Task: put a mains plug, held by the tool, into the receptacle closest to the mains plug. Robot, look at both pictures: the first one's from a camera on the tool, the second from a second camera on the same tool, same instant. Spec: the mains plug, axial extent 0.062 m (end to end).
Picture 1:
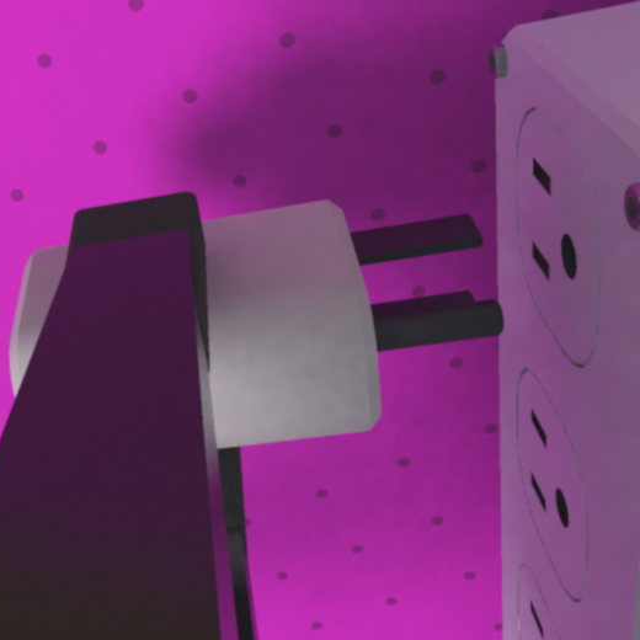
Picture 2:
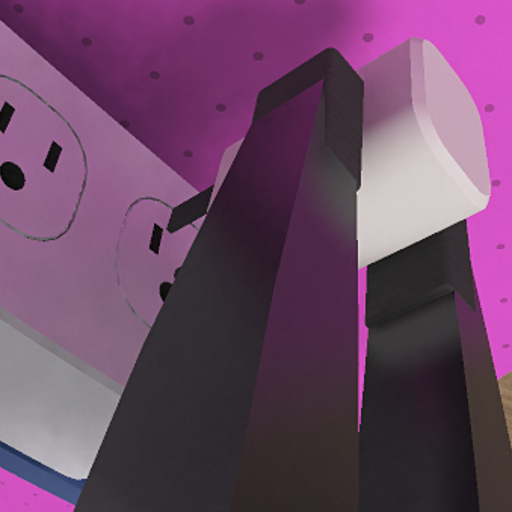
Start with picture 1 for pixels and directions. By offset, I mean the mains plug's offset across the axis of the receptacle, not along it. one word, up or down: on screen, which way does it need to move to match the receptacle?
up
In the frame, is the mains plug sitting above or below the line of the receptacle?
Below
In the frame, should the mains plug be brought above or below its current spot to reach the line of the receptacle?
Above
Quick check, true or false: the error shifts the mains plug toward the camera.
True
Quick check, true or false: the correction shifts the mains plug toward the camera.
False
